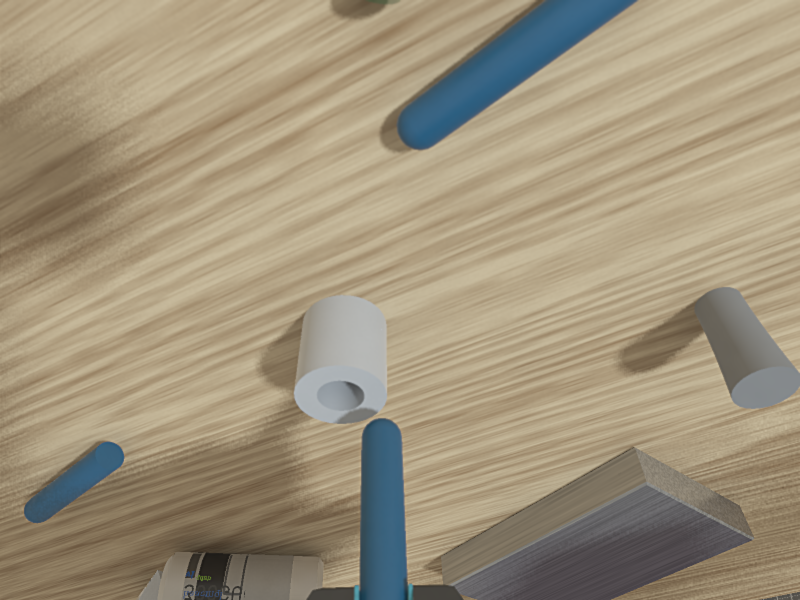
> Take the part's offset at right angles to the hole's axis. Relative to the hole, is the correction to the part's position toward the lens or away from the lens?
Toward the lens

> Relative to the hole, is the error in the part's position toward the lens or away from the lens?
Away from the lens

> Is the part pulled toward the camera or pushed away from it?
pushed

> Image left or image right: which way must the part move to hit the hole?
Image left

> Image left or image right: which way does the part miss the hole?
Image right

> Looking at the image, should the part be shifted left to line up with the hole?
Yes

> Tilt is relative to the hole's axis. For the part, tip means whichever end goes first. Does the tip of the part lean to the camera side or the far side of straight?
It leans to the camera side, by 2°.
